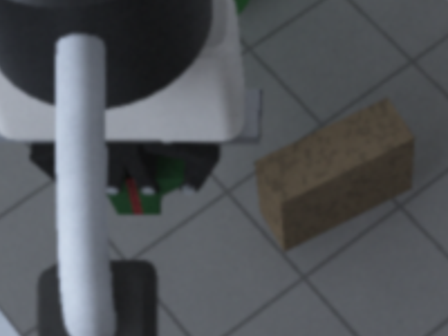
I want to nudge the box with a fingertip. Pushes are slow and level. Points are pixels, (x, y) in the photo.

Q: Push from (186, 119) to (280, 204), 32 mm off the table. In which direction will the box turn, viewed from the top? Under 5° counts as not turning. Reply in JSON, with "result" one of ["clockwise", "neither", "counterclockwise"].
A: {"result": "counterclockwise"}
